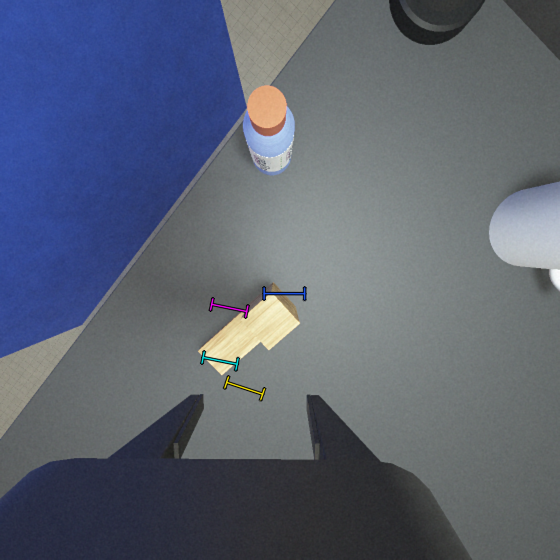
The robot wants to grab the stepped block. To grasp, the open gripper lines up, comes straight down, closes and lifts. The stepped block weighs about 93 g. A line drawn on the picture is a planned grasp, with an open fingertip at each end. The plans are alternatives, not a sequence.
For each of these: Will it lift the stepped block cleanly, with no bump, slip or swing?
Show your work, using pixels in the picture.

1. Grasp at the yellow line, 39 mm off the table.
Open fingertips: (226, 382) and (262, 394)
Way in: clear.
Between the pads: nothing. They close 58 mm to the side of it.
Answer: No

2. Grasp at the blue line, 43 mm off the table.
Open fingertips: (264, 293) and (304, 293)
Way in: a finger hits the stepped block at (262, 300).
Answer: No
